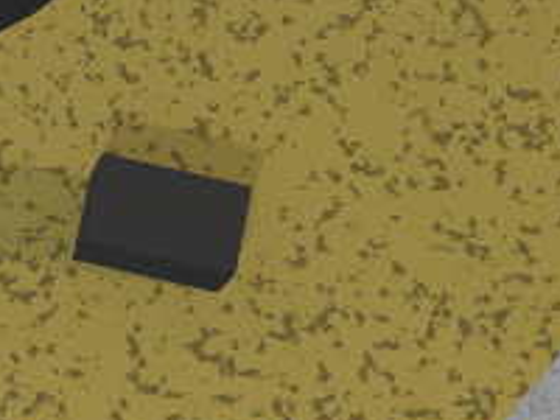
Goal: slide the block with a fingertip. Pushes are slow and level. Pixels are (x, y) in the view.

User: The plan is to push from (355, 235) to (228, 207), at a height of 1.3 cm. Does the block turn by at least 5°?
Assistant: Yes.
